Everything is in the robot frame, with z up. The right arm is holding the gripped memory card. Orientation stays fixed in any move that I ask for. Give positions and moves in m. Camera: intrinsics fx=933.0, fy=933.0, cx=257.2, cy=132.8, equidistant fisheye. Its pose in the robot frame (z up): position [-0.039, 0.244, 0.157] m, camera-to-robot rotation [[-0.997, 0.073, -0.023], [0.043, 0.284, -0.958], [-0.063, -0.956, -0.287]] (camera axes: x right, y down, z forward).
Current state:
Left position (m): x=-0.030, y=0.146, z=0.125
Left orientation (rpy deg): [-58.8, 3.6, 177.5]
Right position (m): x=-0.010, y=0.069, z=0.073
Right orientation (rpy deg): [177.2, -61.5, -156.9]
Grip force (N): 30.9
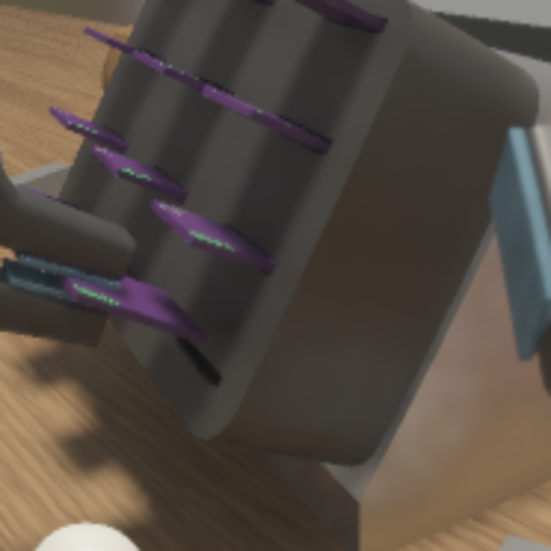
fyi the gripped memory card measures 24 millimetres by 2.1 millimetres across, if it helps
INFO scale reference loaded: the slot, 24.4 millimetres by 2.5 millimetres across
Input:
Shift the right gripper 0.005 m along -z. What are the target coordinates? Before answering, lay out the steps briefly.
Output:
Now at x=-0.010, y=0.069, z=0.073
Move by x=0.000, y=0.000, z=-0.005
x: -0.010 + 0.000 = -0.010
y: 0.069 + 0.000 = 0.069
z: 0.073 - 0.005 = 0.068
Answer: x=-0.010, y=0.069, z=0.068
